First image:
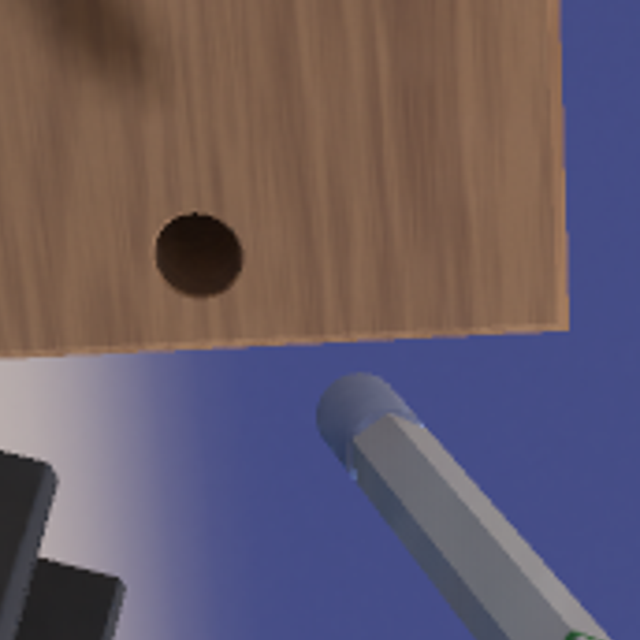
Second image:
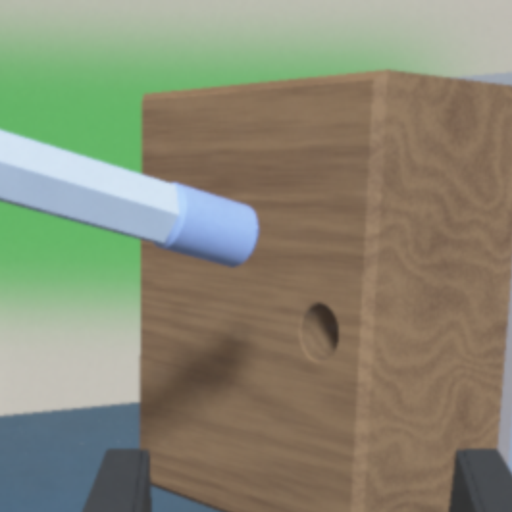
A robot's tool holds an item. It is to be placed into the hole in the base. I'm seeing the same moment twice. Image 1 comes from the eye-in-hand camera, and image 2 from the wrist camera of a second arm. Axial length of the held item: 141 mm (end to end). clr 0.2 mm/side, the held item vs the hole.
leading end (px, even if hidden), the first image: (355, 411)
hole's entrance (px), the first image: (197, 255)
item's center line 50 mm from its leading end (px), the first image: (498, 586)
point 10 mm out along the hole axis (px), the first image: (195, 285)
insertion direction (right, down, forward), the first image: [-0.15, -0.52, 0.84]
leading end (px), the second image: (243, 237)
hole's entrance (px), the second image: (318, 332)
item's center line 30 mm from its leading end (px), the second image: (57, 183)
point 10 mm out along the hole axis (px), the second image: (272, 336)
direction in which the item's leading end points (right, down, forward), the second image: [0.79, 0.11, 0.61]
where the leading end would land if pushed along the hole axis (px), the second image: (364, 238)
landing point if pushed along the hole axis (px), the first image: (349, 332)
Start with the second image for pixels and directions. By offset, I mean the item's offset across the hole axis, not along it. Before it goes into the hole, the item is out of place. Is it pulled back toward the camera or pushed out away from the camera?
Pulled back
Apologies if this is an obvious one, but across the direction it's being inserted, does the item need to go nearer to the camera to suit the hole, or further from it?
further
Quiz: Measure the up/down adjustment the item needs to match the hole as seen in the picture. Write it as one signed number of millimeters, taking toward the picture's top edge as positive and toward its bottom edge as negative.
-14.7 mm
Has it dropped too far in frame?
No
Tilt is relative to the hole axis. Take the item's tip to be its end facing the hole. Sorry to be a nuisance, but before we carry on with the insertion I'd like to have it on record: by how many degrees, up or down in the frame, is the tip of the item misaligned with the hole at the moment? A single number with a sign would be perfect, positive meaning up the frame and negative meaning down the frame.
-13°
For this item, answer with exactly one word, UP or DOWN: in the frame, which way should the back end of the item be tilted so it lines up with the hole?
DOWN
